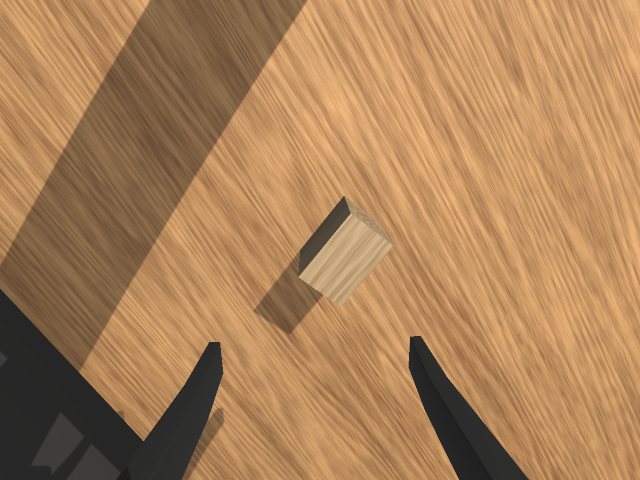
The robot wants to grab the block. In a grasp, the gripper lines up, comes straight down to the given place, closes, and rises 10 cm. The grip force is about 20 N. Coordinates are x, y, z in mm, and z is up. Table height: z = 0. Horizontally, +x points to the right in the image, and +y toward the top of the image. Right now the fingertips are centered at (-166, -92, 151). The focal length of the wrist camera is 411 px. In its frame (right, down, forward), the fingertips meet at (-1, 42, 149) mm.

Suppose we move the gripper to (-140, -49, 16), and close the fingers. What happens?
The fingers miss it, and close on air.

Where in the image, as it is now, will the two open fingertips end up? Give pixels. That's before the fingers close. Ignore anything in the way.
(300, 178) and (405, 175)

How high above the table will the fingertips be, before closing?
16 mm
